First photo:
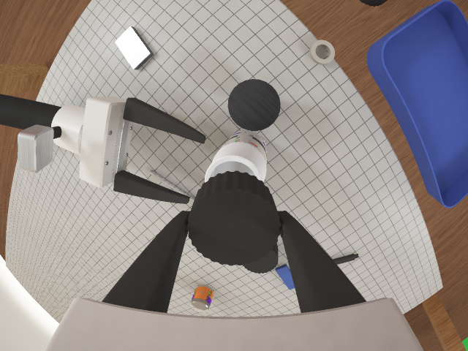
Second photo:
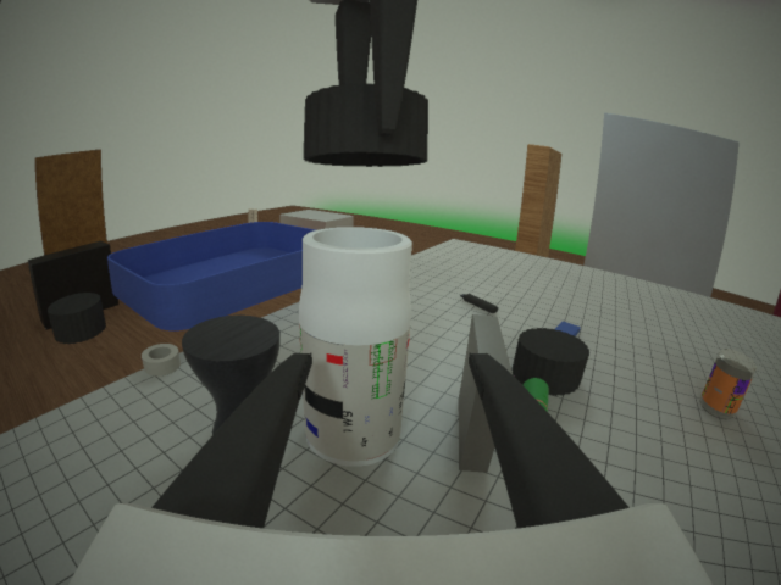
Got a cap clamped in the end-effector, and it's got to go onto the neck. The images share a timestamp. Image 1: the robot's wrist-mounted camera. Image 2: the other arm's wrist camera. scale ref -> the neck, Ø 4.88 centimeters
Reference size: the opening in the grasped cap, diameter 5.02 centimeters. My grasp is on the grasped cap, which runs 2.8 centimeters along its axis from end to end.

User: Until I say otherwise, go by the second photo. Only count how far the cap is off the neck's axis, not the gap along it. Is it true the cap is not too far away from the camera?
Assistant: No

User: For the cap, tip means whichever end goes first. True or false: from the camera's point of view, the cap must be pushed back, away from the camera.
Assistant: False

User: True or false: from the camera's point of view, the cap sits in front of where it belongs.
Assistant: False

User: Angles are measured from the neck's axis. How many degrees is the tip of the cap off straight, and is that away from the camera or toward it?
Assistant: 8°, toward the camera

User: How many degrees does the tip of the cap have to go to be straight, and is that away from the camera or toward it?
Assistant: 8°, away from the camera

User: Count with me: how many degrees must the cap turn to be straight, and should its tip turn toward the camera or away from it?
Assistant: 8 degrees, away from the camera.

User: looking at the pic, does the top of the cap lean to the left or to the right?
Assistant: left

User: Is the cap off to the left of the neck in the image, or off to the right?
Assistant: It's off to the right.

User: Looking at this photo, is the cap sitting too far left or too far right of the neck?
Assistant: It's sitting too far right.
